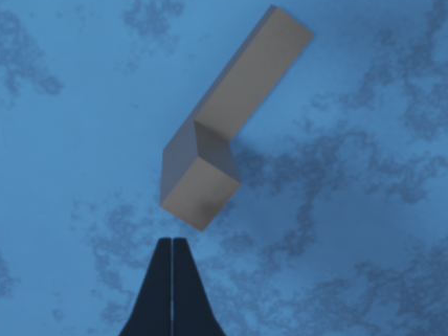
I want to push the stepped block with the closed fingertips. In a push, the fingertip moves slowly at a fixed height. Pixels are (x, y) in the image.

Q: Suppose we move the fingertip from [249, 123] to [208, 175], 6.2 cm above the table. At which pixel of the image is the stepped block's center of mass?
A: [216, 130]

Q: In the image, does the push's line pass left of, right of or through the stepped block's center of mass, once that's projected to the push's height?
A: Through it

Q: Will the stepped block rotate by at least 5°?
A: No.
